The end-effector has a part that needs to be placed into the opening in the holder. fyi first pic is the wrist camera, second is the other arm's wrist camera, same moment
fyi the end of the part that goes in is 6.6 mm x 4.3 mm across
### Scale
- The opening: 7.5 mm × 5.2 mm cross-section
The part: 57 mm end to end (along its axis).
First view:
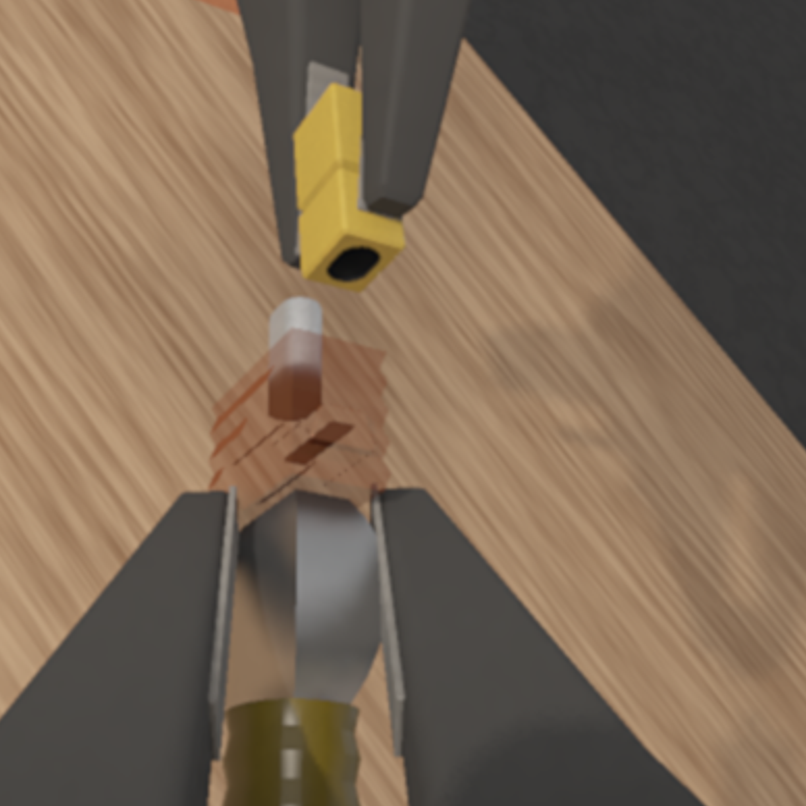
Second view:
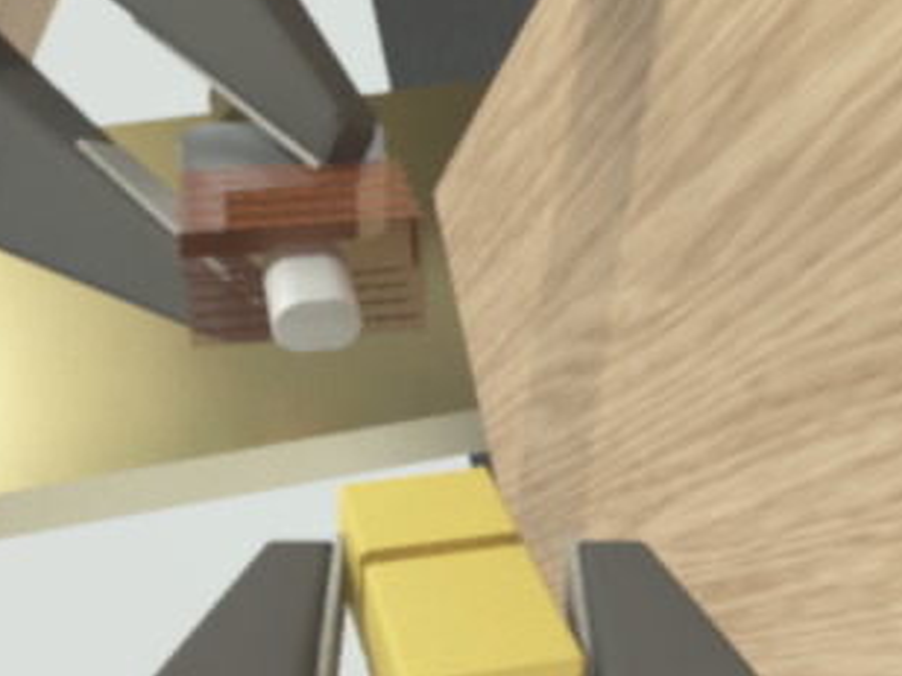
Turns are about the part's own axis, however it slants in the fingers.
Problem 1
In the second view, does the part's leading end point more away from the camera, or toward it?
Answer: toward

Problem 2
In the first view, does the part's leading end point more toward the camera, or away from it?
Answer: away

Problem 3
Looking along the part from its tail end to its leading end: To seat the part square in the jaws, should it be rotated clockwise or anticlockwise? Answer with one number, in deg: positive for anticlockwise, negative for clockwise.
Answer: 28

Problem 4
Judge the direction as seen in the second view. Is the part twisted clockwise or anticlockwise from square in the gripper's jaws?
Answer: anticlockwise
